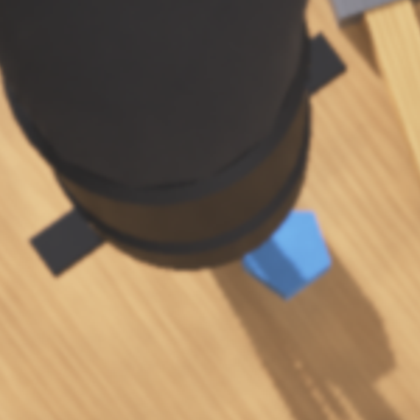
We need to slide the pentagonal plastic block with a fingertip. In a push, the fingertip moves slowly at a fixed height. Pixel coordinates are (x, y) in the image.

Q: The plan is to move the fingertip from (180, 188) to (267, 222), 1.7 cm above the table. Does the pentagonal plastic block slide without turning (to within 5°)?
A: No.
